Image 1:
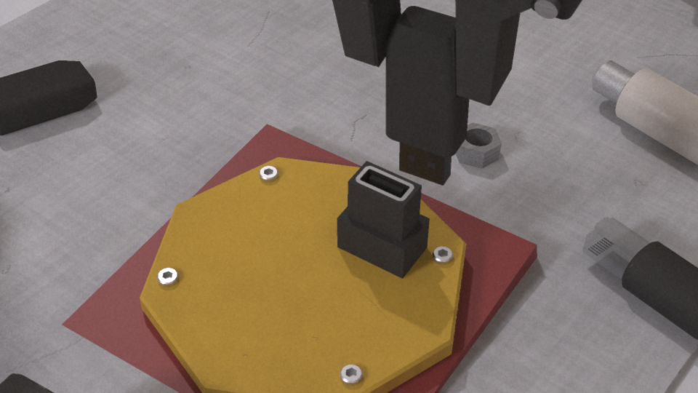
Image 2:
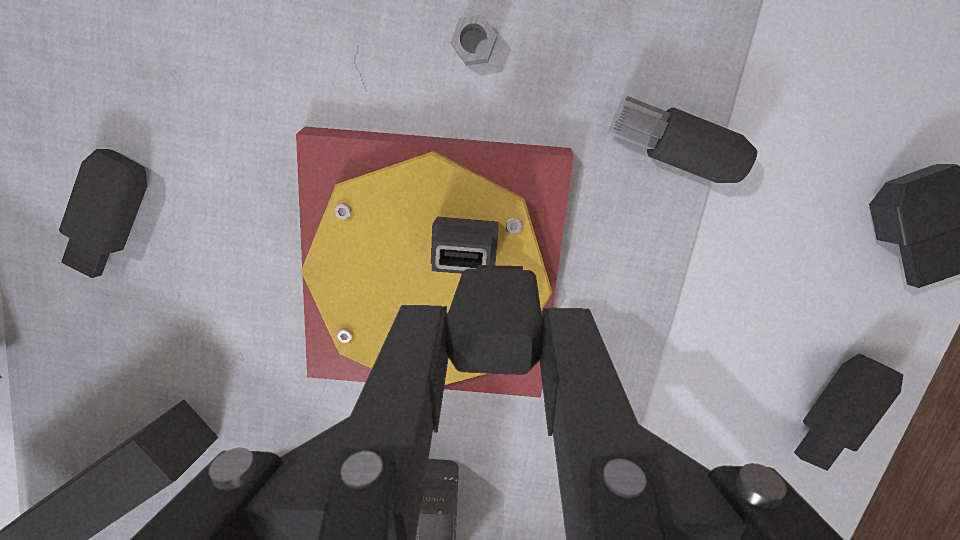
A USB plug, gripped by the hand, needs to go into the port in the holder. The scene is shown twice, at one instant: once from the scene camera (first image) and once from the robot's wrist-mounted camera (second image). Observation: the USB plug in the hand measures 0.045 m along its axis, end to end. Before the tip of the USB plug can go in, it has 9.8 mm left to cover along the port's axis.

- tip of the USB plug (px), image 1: (424, 173)
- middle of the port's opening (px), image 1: (384, 183)
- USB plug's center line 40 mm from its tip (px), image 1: (429, 40)
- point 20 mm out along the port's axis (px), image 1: (387, 125)
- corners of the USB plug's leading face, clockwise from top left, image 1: (406, 159), (451, 175), (443, 186), (398, 170)
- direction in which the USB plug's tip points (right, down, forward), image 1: [0.02, 0.71, 0.71]
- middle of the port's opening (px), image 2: (460, 258)
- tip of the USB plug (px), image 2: (500, 273)
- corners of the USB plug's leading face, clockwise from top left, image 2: (477, 264), (522, 265), (522, 281), (477, 280)
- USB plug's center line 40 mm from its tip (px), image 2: (493, 340)
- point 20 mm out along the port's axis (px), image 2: (454, 282)
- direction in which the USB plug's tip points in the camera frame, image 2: [0.07, -0.30, 0.95]
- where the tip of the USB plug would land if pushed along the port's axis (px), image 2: (499, 262)
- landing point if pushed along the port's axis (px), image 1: (422, 200)

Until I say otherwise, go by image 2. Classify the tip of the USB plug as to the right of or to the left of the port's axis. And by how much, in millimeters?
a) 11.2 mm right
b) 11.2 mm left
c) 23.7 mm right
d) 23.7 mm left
a

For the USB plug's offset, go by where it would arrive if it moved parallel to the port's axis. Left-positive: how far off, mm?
-11.2 mm

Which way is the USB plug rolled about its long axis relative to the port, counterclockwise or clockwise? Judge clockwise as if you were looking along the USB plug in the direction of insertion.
counterclockwise

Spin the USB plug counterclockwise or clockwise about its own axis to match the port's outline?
clockwise

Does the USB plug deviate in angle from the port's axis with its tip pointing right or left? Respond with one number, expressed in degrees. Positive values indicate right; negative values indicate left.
2
